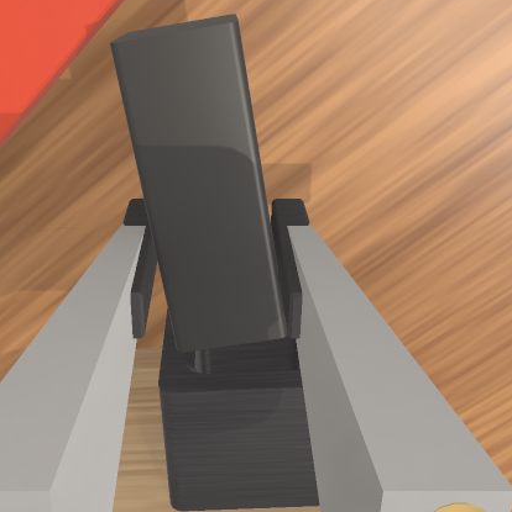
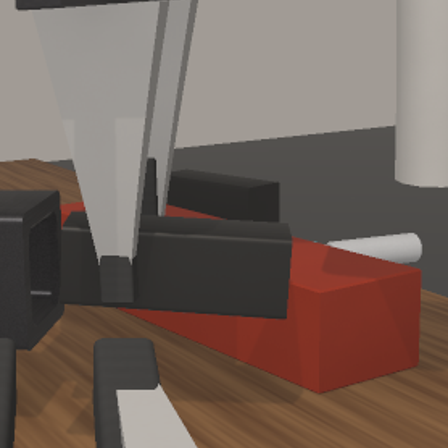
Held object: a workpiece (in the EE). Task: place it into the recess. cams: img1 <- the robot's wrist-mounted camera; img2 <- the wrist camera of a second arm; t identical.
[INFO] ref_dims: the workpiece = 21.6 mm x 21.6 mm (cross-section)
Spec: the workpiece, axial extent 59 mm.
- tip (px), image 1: (231, 313)
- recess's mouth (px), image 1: (250, 326)
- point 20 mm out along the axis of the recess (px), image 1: (247, 243)
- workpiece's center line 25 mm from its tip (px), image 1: (210, 202)
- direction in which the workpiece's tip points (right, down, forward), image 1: [0.17, 0.95, 0.27]
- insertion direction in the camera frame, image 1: [0.05, 0.94, 0.34]
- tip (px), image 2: (66, 256)
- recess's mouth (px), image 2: (44, 267)
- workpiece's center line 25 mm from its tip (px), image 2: (157, 262)
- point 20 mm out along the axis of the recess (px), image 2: (116, 269)
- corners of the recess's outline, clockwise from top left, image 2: (30, 234), (54, 216), (58, 297), (34, 321)
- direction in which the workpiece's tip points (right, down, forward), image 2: [-0.99, -0.06, 0.14]
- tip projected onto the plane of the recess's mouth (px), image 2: (48, 255)
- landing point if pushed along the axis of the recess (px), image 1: (232, 334)
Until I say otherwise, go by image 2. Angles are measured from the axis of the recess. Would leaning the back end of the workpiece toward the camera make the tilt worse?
No
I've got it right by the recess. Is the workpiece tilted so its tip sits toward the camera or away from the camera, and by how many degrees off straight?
Tip toward the camera, 8°
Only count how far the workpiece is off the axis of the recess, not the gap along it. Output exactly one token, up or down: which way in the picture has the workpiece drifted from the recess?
up
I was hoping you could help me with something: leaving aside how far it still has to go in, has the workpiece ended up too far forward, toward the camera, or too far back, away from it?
back
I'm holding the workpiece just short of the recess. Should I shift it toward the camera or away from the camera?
I should shift it toward the camera.
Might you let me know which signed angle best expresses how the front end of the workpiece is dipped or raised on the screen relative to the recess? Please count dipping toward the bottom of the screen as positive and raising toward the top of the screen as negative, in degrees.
-2°
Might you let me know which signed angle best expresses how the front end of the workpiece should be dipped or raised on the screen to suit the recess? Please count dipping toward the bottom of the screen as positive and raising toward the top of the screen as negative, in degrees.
+2°
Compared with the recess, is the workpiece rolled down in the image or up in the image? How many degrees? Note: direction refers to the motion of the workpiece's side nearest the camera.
0°
